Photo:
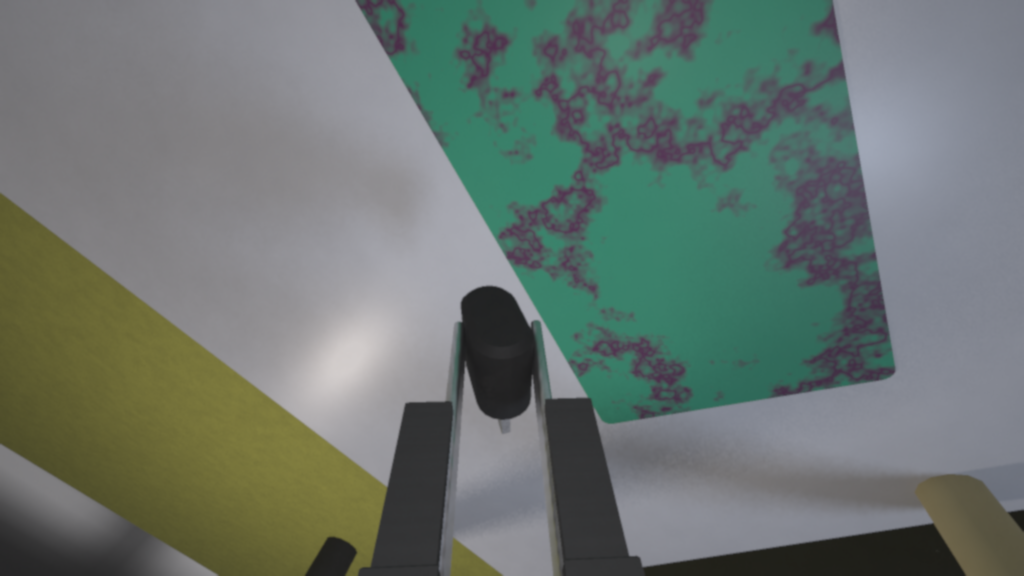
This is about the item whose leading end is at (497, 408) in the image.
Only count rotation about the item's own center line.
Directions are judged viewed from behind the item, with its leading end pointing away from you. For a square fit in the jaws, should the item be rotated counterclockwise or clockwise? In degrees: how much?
Clockwise, 15°

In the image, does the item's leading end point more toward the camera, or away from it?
Away

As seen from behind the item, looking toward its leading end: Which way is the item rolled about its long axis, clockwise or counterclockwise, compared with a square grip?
Counterclockwise
